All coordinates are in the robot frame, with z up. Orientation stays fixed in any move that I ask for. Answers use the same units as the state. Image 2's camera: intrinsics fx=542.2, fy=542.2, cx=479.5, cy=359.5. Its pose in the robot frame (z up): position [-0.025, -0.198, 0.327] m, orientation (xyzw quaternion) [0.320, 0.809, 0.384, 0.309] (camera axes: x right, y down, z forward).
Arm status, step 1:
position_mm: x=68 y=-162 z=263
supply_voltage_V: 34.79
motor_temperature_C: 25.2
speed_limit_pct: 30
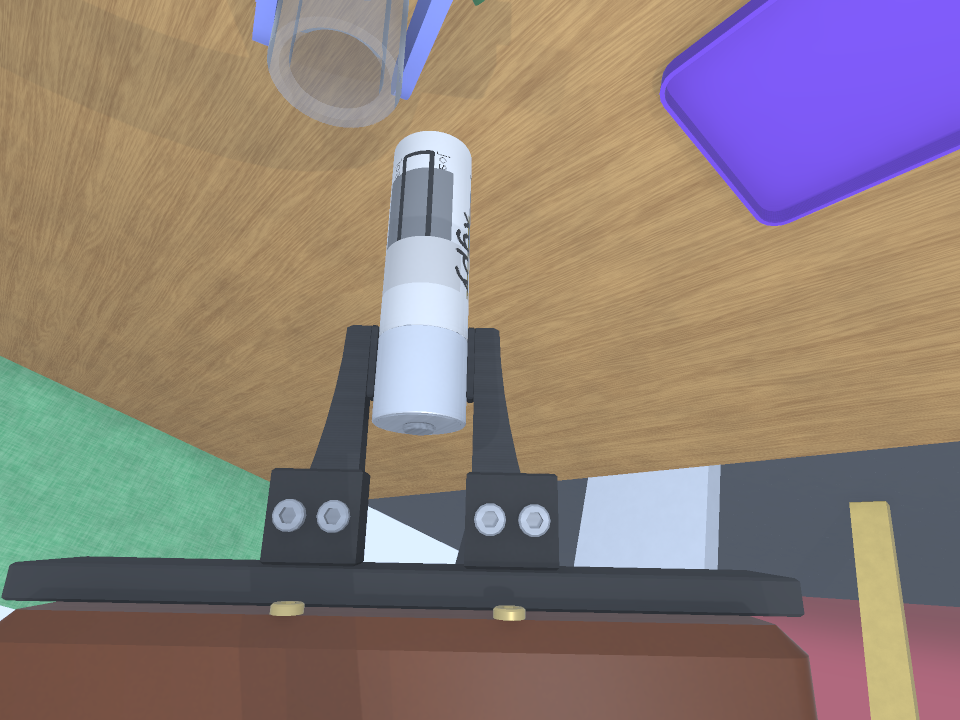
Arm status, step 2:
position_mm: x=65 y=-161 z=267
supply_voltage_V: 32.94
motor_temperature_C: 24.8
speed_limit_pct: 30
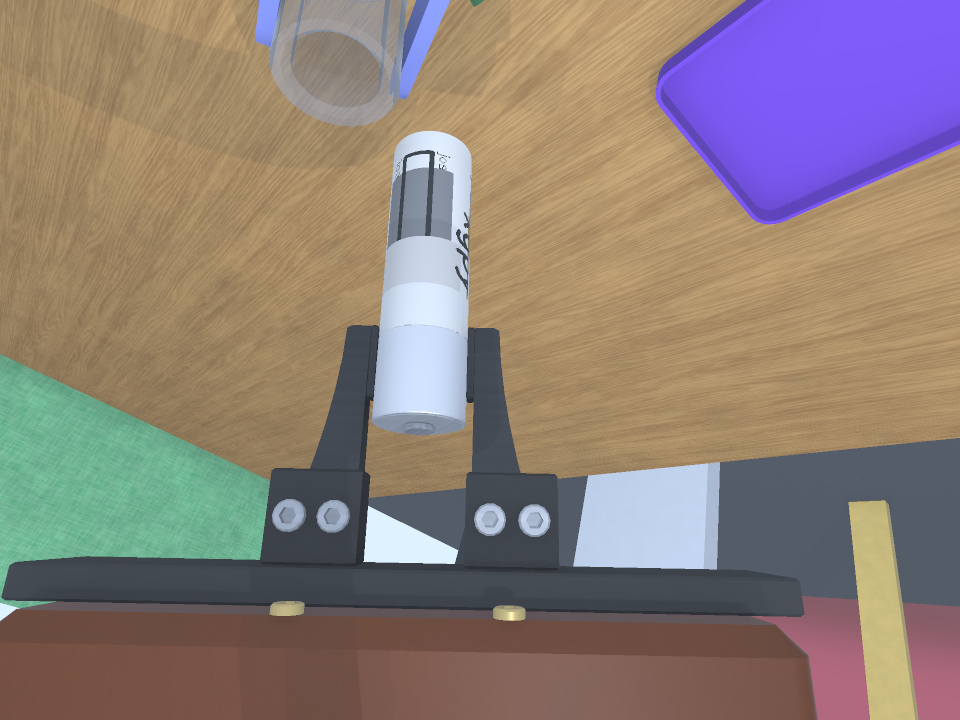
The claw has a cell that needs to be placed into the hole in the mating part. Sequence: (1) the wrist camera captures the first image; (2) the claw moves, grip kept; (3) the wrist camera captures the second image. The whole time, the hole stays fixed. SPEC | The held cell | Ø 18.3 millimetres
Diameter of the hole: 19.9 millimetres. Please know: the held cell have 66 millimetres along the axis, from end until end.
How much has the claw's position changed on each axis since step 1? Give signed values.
x=-3 y=1 z=4
